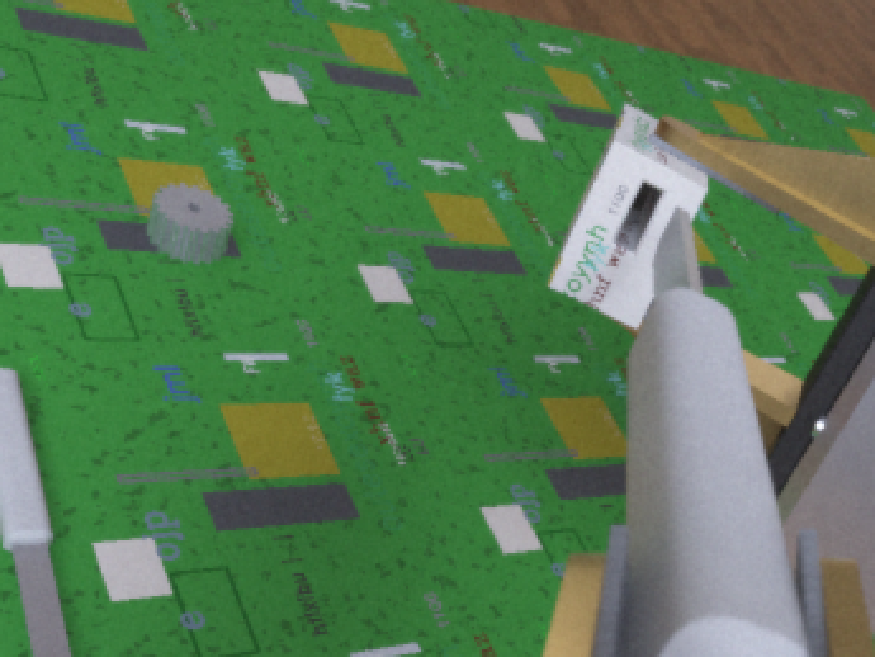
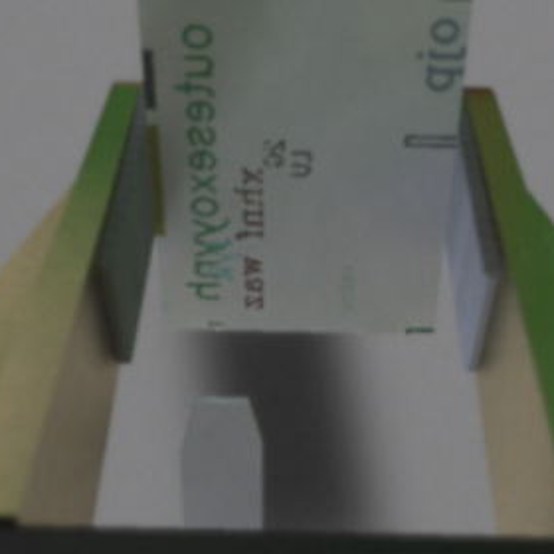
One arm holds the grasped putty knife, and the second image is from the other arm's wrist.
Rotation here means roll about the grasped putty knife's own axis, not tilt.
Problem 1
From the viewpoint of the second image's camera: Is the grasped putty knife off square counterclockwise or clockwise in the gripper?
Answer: Counterclockwise
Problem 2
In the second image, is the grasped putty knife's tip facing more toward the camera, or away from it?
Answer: Toward
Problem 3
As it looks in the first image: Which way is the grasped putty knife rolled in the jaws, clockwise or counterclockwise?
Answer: Clockwise
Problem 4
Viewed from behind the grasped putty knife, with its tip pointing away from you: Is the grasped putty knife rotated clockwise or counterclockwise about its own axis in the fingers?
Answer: Clockwise
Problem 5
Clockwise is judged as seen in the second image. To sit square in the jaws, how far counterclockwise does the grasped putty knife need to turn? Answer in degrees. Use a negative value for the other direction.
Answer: -25.9
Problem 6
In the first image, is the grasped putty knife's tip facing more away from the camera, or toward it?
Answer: Away
